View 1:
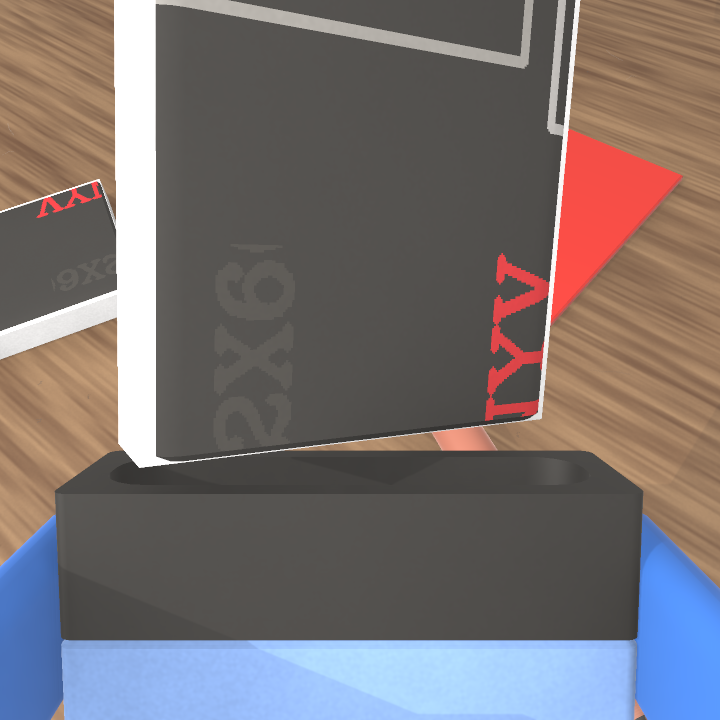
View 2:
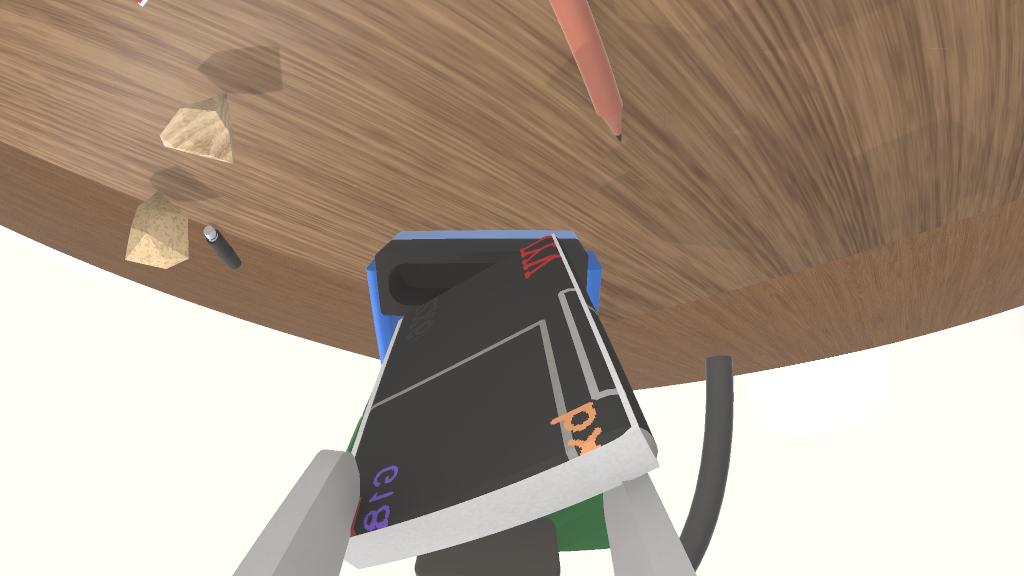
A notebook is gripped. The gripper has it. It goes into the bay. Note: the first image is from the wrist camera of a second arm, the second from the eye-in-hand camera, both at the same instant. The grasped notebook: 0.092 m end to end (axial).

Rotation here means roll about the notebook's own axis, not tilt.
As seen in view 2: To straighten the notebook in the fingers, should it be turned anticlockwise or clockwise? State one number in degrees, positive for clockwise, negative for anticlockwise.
29.9
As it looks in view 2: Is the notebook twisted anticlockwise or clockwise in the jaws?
anticlockwise
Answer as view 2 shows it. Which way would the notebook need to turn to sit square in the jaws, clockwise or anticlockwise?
clockwise
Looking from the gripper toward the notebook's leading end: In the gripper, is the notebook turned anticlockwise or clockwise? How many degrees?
anticlockwise, 29.9 deg
